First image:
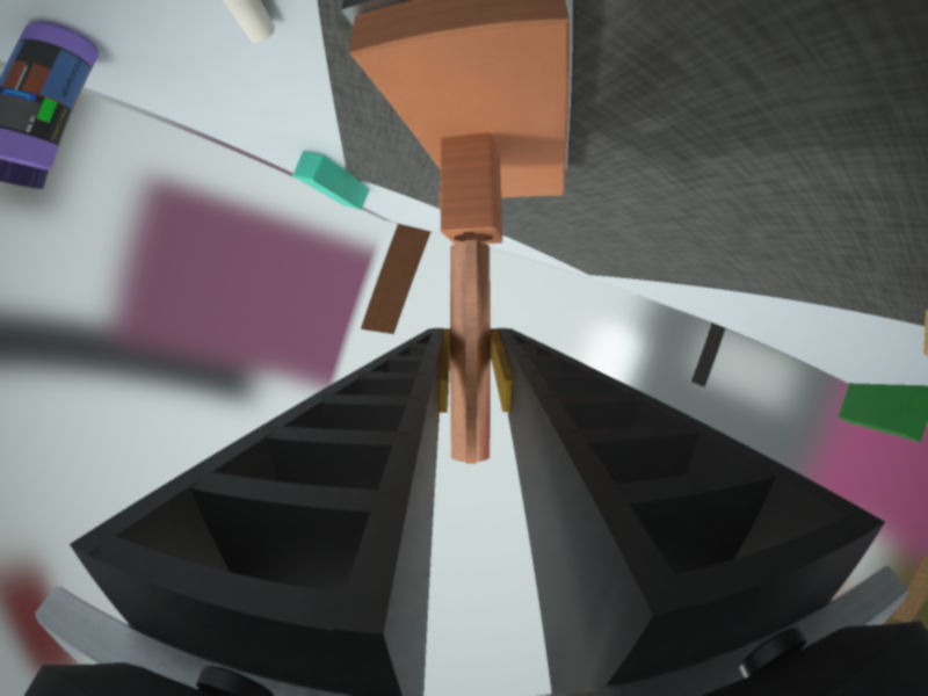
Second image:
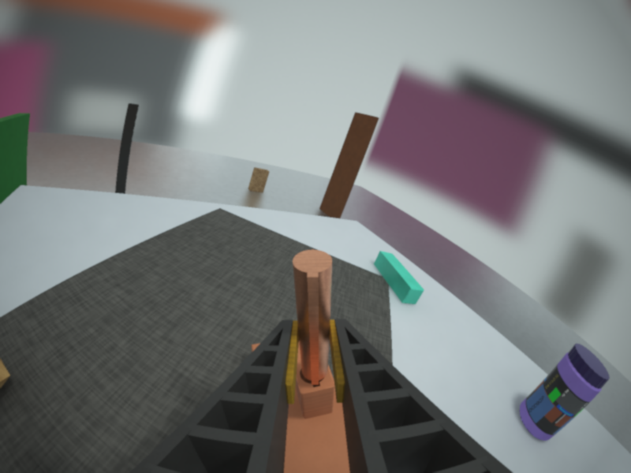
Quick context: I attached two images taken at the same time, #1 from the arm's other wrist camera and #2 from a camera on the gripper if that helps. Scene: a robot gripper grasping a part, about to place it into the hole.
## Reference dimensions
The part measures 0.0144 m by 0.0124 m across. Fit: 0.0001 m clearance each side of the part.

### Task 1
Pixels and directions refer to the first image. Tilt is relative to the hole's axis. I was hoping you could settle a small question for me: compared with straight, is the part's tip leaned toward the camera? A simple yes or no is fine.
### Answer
No
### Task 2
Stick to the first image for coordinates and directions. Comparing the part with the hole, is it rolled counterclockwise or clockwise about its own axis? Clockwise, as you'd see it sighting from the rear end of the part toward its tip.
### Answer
Clockwise
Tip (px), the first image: (470, 247)
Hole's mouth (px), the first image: (473, 238)
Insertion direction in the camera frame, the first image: [-0.01, -1.00, -0.03]
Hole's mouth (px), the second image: (312, 373)
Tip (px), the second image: (314, 370)
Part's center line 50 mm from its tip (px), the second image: (313, 296)
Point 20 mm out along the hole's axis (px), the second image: (311, 348)
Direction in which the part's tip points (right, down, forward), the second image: [0.02, 0.87, 0.50]
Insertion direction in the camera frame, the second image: [0.03, 0.89, 0.46]
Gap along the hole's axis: 3.0 mm
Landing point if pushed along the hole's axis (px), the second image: (314, 373)
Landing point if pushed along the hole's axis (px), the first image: (470, 237)
